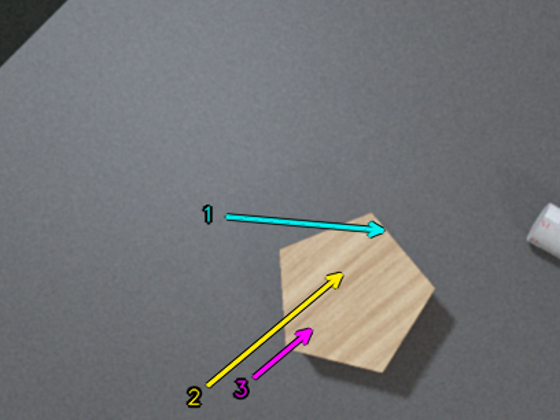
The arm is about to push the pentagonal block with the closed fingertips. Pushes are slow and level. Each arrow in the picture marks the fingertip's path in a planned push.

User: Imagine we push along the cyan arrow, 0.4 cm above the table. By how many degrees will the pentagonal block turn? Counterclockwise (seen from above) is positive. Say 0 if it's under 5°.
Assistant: -20
